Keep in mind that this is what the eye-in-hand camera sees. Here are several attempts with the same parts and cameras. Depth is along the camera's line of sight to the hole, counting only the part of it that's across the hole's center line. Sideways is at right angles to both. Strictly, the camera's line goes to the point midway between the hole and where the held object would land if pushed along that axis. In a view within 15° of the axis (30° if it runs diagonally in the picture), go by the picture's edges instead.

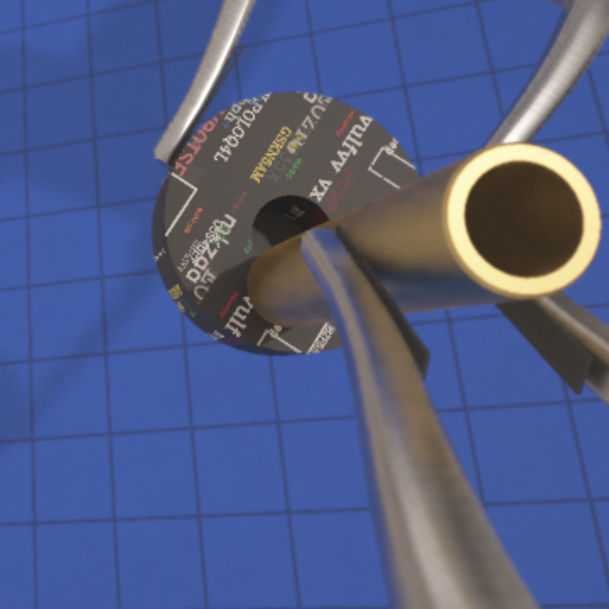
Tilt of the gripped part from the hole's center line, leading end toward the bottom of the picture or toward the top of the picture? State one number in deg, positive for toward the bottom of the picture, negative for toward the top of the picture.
-1
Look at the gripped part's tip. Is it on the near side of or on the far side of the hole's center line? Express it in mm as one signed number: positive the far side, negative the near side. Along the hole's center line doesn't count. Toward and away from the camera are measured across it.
-8.8
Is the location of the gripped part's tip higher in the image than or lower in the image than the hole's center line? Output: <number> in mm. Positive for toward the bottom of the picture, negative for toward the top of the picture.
10.3
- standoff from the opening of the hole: 6.9 mm

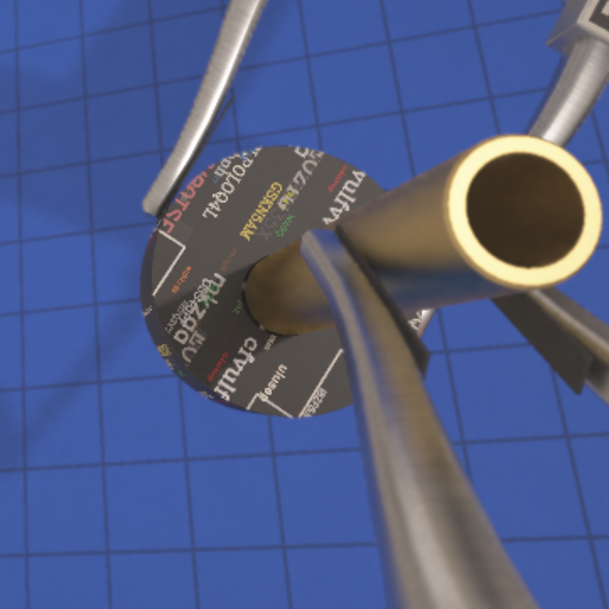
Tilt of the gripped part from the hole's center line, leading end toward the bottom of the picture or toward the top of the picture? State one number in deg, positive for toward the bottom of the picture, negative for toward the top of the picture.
0
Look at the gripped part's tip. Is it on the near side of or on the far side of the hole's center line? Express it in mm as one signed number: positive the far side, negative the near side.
0.0
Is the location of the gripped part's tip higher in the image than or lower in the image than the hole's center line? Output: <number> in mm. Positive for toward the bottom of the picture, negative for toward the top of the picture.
0.0
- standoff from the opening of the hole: 3.2 mm

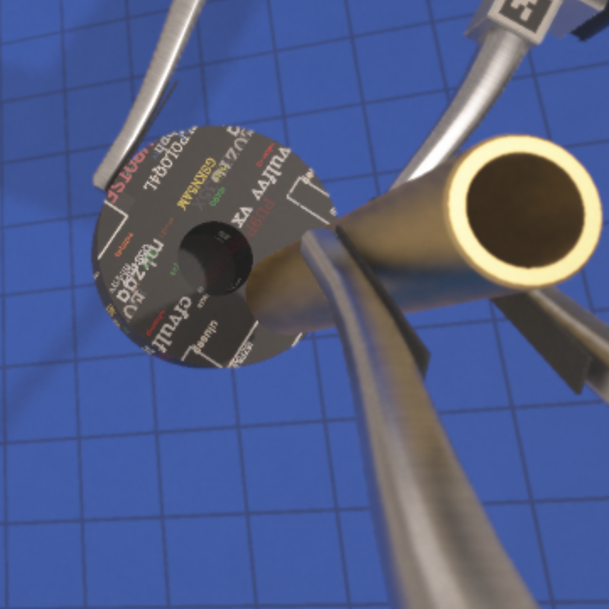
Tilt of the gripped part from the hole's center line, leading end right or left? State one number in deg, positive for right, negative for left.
0
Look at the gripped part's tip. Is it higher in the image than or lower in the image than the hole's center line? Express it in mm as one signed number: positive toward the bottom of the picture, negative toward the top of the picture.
11.8
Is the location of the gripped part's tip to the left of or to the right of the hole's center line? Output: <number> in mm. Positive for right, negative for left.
11.1
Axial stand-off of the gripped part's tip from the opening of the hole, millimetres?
Hard to tell from nearly end-on: probably 14 to 40 mm. A side view would help.

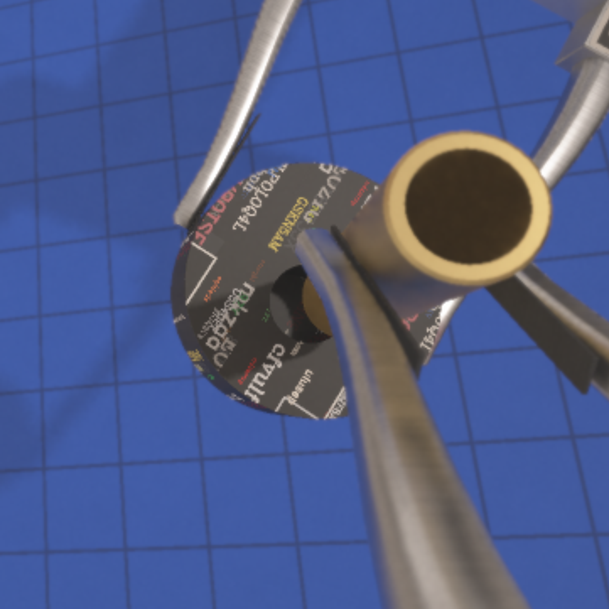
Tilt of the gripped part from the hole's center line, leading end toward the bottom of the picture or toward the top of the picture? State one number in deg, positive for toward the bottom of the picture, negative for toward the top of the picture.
4
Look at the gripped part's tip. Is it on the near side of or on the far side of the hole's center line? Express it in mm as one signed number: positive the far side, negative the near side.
3.0
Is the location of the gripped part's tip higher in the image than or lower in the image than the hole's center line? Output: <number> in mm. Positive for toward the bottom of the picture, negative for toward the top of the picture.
1.0
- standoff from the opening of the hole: 17.9 mm

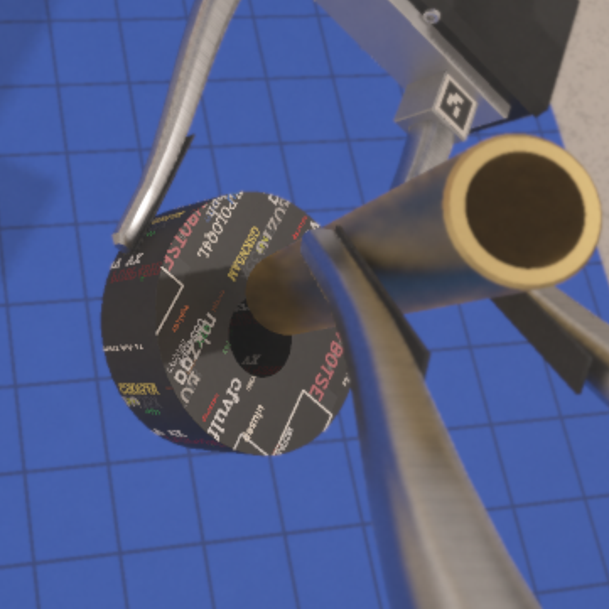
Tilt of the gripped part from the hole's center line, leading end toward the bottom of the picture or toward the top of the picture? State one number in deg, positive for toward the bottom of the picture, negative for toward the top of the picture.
3
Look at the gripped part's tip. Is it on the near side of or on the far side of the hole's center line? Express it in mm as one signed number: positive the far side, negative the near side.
-1.5
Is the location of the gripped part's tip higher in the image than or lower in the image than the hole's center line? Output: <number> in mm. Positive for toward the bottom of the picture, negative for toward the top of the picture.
-9.6
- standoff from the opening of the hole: 12.4 mm

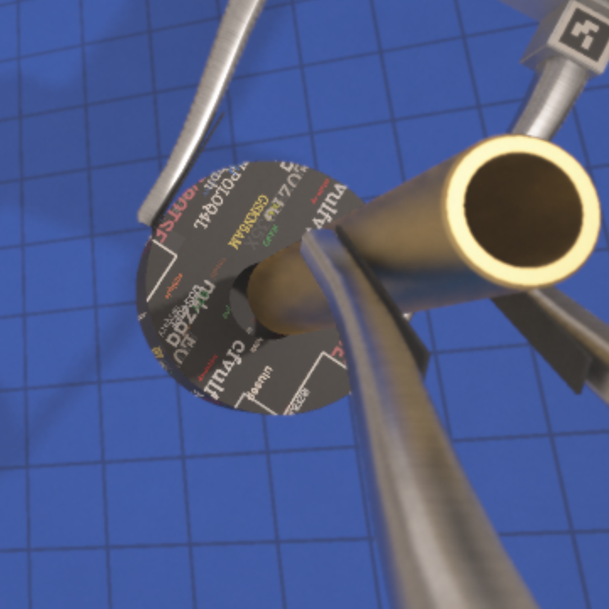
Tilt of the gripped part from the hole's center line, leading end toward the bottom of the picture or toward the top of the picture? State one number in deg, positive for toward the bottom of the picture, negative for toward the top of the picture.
0
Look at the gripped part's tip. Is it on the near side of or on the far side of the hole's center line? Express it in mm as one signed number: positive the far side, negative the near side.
0.0
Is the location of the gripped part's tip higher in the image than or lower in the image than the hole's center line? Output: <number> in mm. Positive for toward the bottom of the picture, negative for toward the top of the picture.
0.0
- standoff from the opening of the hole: 18.3 mm

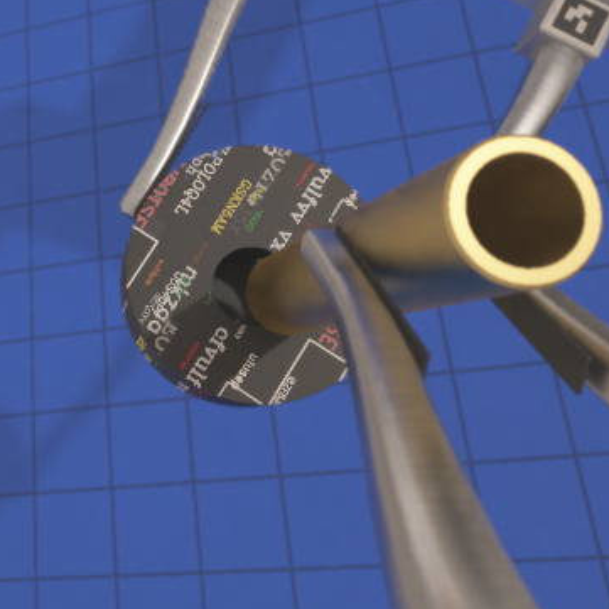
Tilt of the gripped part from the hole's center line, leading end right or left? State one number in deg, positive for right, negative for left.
-2
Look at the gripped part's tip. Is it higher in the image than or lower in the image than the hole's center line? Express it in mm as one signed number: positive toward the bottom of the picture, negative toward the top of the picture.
3.4
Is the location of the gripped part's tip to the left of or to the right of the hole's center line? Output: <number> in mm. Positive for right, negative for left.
5.6
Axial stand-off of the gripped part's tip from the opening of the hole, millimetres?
Hard to tell from nearly end-on: probably 0 to 23 mm. A side view would help.

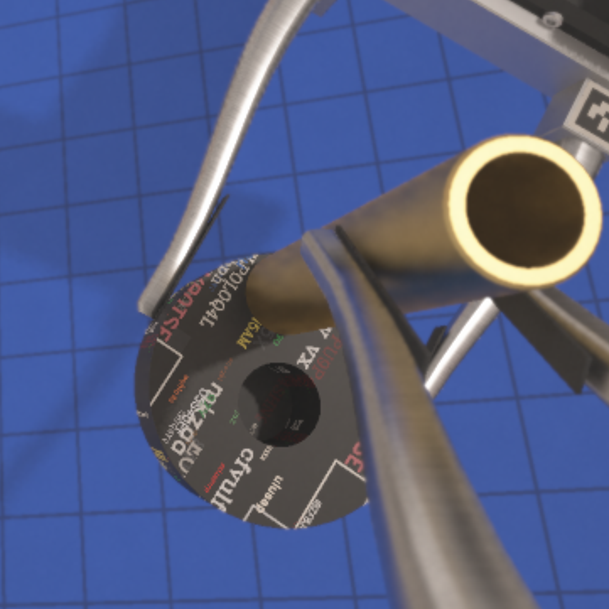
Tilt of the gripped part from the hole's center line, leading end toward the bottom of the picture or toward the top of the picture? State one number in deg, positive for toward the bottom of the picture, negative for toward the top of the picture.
0
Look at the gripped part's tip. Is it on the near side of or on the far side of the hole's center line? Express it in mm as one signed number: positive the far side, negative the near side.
3.0
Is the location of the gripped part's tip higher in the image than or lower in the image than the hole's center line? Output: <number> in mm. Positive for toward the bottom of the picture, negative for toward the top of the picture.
-25.5
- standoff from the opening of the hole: 8.4 mm
